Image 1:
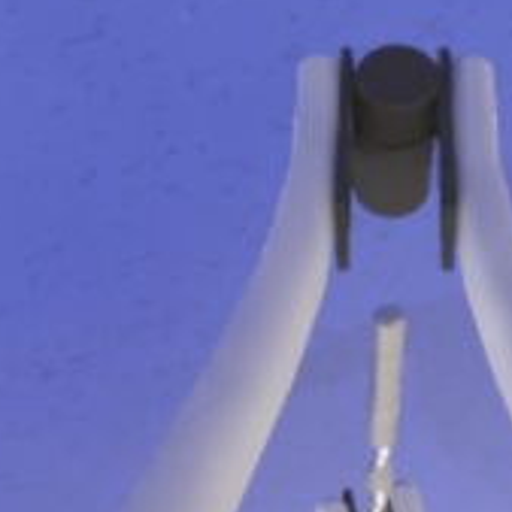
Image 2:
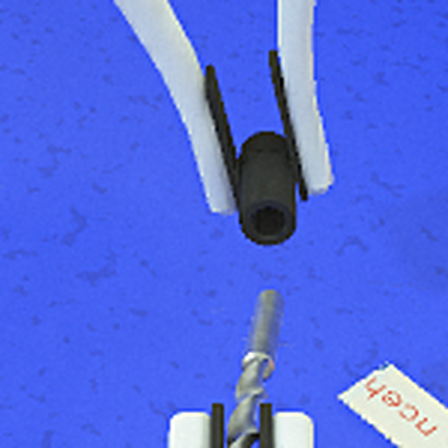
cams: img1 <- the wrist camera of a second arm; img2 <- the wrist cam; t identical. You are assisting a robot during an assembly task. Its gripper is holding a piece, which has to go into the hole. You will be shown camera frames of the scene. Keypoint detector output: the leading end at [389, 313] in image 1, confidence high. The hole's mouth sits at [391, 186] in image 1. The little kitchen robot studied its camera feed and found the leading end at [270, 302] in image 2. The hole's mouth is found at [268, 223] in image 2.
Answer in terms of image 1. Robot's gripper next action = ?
Tilt the piece's back end 18 deg away from the camera, pivoting on its leading end. Move the piece 0.9 mm left and 3.6 mm away from the camera. Then push it straight in.
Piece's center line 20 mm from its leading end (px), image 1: [382, 407]
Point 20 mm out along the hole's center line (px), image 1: [386, 263]
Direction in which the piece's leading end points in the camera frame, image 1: [0.06, -0.85, -0.53]
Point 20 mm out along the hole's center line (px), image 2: [270, 290]
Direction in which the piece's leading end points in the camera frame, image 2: [0.08, -0.43, 0.90]
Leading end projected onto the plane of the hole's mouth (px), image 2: [267, 205]
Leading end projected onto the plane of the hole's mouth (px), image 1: [396, 209]
